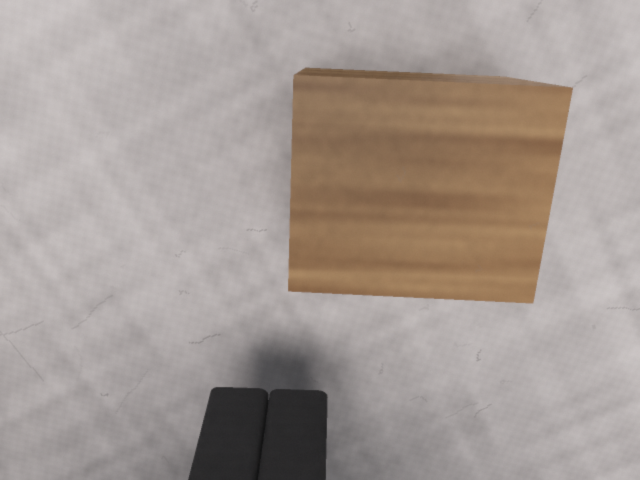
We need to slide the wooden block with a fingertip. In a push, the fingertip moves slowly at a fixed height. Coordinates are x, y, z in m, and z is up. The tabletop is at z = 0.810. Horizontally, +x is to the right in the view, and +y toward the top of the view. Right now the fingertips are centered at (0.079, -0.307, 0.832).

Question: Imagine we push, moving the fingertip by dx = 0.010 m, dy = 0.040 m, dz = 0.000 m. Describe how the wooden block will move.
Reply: It slides, and turns clockwise by about 15° (seen from above).

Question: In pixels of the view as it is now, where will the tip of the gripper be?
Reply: (325, 212)

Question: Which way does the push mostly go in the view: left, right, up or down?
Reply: up
